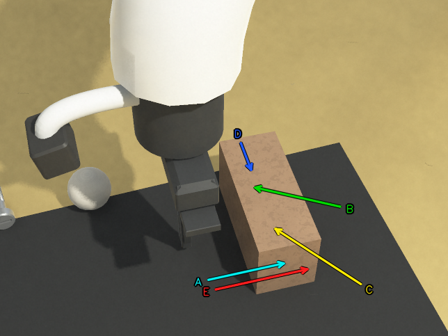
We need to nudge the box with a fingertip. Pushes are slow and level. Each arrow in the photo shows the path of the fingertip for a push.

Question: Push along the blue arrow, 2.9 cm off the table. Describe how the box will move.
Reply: It slides along with almost no turn.
